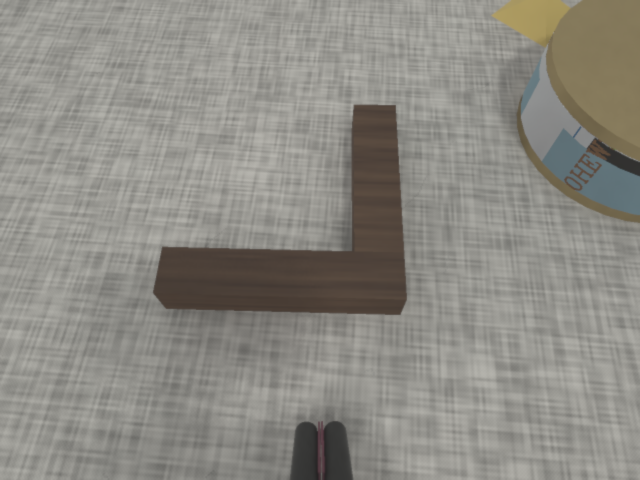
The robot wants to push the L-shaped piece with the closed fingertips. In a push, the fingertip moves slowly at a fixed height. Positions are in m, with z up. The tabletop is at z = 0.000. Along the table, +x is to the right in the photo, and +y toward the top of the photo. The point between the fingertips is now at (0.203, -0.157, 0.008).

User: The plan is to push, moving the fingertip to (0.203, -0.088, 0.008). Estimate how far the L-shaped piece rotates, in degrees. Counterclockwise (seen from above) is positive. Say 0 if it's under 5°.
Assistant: 0

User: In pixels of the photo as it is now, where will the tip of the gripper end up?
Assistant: (321, 230)

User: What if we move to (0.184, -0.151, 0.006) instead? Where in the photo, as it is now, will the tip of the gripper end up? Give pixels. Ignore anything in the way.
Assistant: (253, 423)

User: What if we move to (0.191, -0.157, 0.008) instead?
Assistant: (277, 445)

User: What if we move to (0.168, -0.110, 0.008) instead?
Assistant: (211, 289)

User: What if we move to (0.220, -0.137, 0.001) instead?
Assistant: (375, 376)
